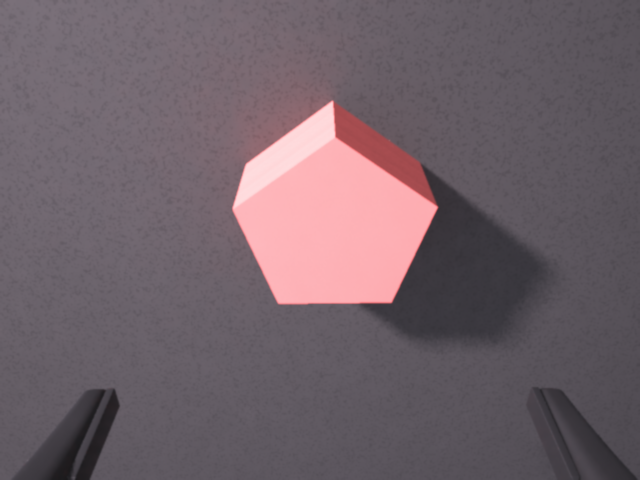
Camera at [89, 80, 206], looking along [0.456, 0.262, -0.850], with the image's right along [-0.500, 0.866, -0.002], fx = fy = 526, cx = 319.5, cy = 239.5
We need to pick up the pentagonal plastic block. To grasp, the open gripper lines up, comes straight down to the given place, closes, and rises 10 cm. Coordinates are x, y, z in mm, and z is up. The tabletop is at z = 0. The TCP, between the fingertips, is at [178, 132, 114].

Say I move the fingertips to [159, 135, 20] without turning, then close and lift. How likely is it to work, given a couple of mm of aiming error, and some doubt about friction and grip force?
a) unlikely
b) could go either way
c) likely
b

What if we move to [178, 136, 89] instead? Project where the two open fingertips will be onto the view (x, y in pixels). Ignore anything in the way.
[160, 334] and [510, 333]

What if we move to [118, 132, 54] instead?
[250, 116] and [597, 115]

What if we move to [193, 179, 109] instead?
[260, 470] and [609, 470]

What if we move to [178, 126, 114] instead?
[96, 388] and [510, 387]

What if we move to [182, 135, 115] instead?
[125, 413] and [528, 412]
